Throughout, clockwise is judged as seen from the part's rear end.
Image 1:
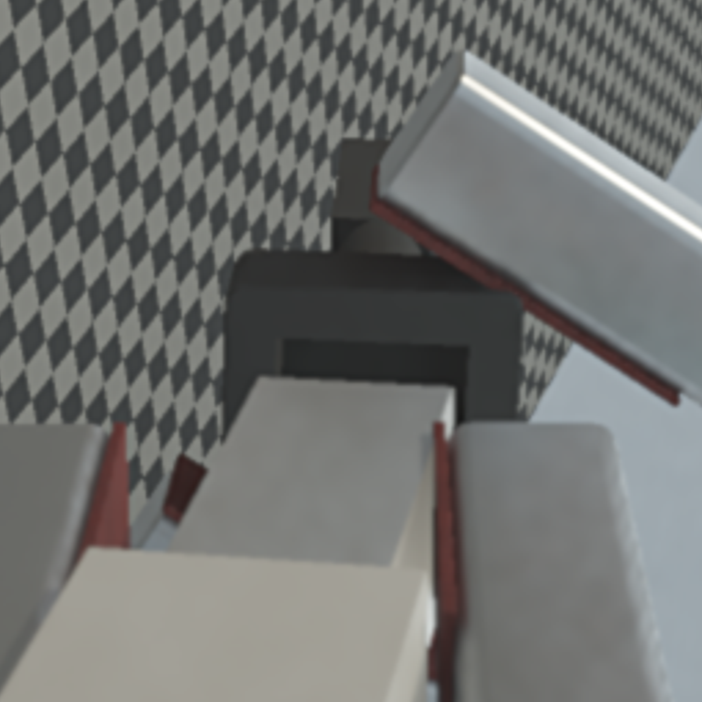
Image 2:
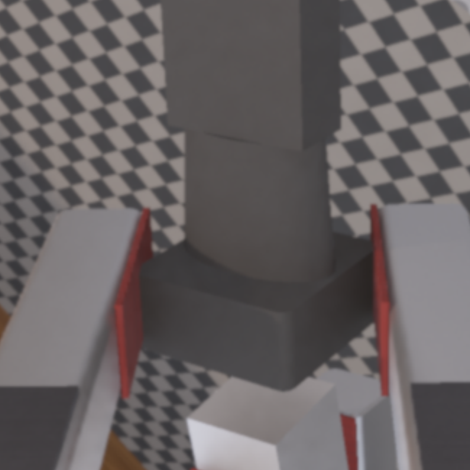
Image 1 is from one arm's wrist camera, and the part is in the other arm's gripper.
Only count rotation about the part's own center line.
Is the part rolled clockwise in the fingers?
yes

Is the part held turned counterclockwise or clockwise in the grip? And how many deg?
31° clockwise
